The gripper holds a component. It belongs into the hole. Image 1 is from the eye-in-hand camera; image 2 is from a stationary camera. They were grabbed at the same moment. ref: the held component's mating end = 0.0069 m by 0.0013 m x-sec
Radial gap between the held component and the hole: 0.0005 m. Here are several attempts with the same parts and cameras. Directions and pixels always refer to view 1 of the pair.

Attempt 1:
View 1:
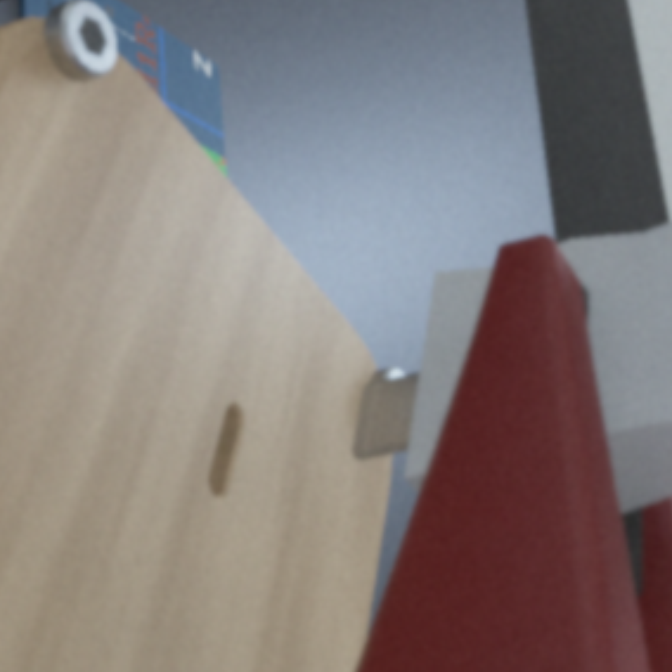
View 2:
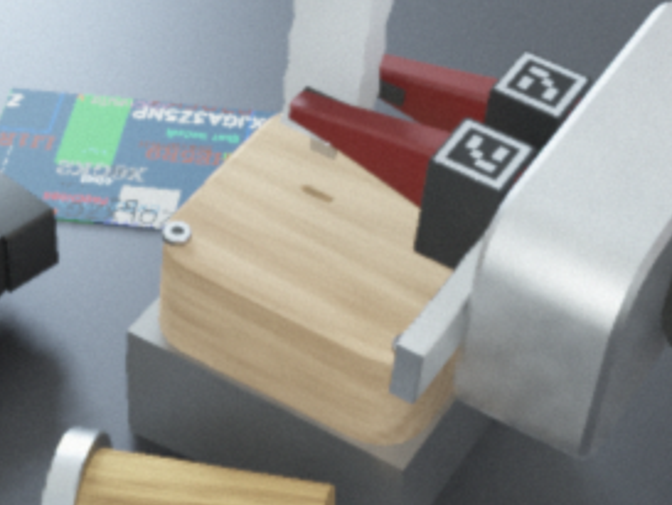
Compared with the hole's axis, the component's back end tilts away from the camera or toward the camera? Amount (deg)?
0°
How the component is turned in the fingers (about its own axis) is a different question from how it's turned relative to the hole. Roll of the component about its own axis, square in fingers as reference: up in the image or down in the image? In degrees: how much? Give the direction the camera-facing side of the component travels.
0°
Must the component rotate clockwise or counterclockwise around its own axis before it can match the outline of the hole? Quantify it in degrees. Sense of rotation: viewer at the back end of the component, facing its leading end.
0°
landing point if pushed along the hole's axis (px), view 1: (227, 450)
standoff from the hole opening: 12.4 mm

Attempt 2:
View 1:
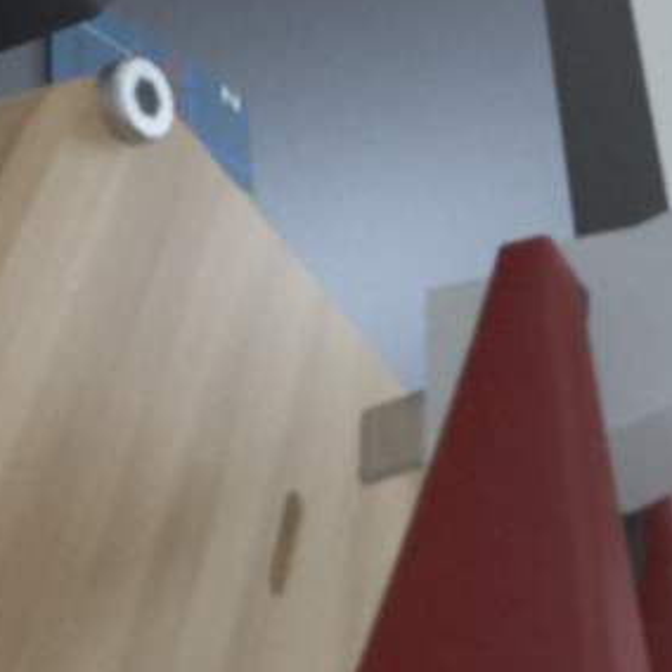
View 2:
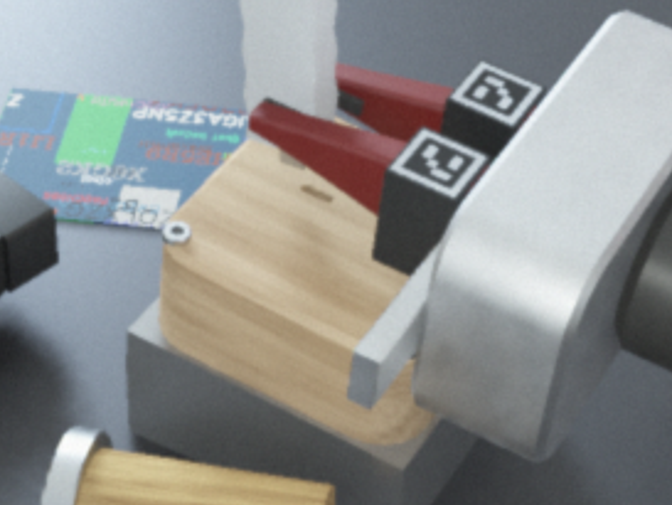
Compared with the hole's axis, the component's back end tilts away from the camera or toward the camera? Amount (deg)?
away, 4°
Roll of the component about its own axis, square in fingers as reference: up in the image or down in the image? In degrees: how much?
0°
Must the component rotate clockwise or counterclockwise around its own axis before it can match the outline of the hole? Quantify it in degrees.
clockwise, 1°
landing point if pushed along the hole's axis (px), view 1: (303, 460)
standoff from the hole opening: 5.4 mm

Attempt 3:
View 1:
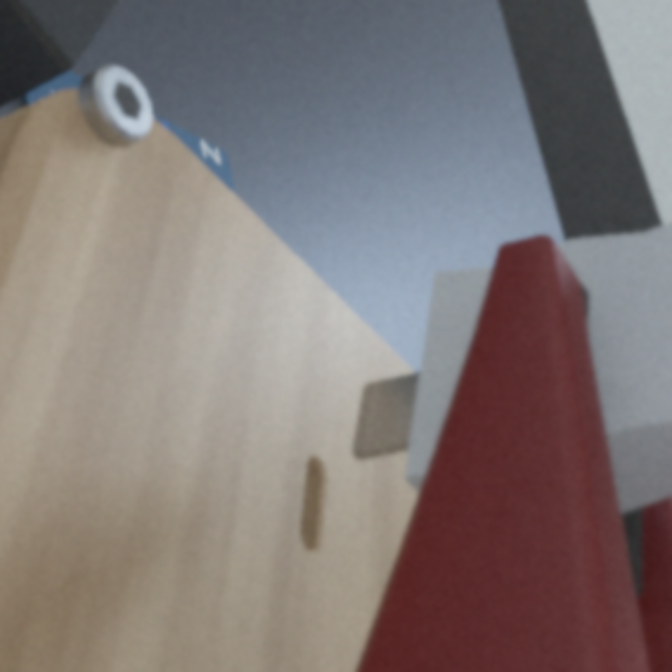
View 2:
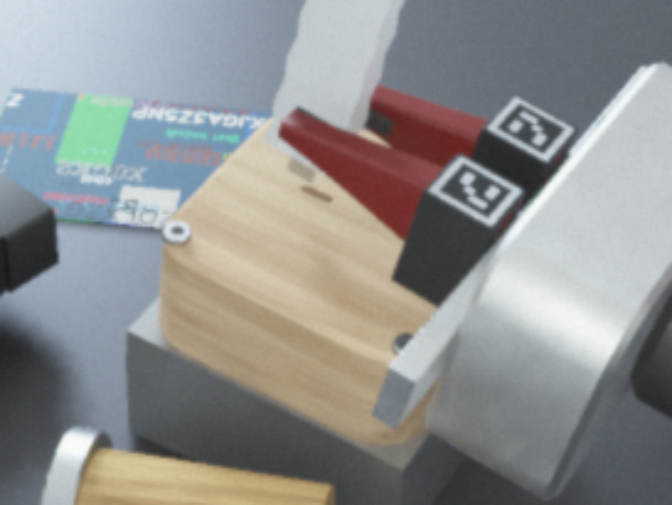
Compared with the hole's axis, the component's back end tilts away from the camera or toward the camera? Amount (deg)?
0°
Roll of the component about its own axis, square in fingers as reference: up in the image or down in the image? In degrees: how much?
0°
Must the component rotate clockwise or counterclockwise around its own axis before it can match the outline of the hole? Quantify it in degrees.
0°
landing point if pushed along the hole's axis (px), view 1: (294, 447)
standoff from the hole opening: 6.4 mm

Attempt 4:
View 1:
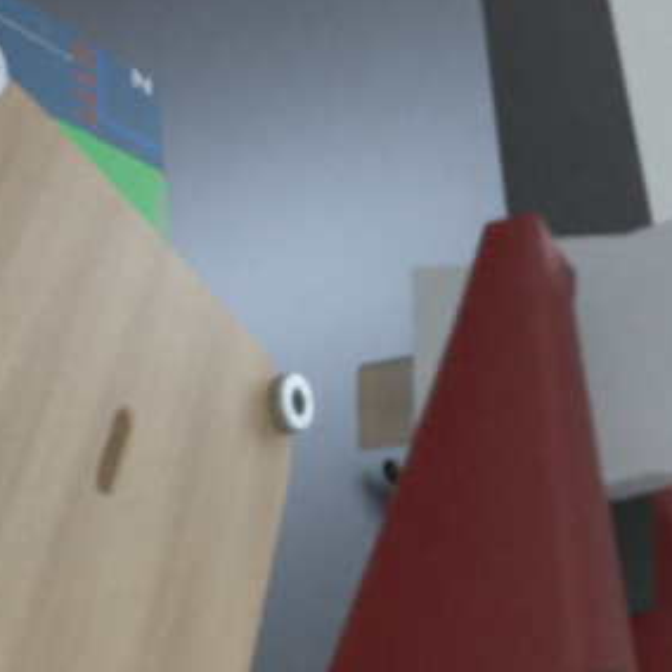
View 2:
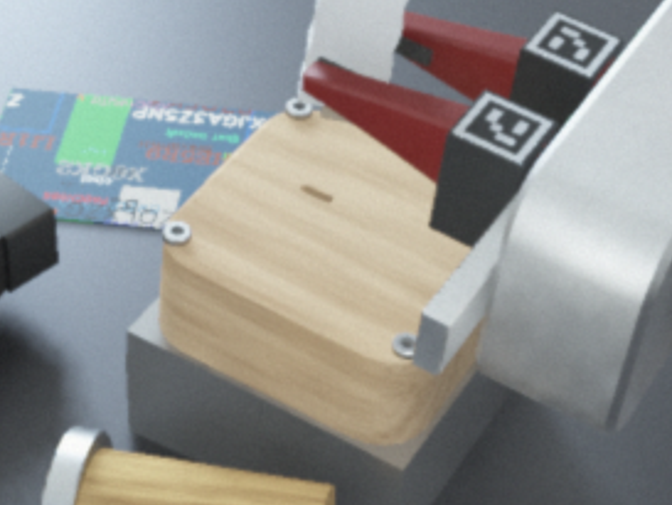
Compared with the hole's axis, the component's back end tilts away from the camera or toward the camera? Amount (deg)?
toward, 3°
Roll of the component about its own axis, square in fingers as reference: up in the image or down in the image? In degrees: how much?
down, 26°
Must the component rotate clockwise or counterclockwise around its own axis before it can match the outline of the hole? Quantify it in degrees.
clockwise, 26°
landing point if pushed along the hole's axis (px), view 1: (91, 469)
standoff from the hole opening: 25.8 mm

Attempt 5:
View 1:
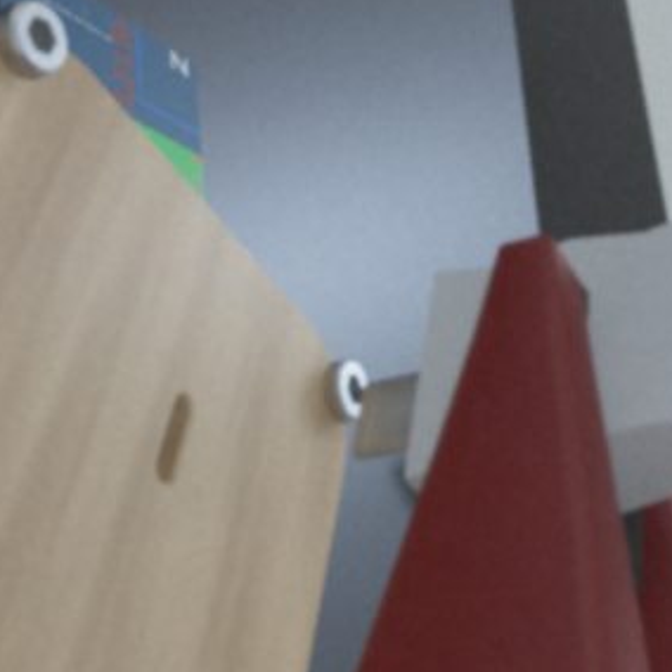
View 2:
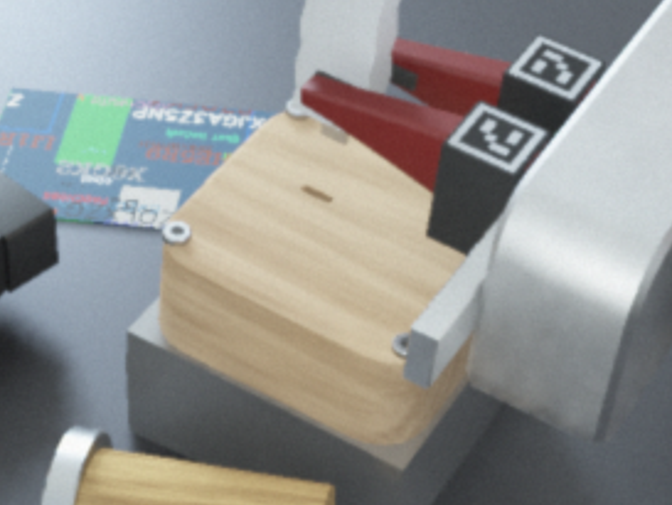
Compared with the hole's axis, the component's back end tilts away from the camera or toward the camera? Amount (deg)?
0°
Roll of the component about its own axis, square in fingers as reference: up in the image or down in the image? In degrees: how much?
0°
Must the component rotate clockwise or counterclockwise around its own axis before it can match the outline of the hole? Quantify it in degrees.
0°
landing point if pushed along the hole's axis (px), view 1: (168, 462)
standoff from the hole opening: 18.1 mm
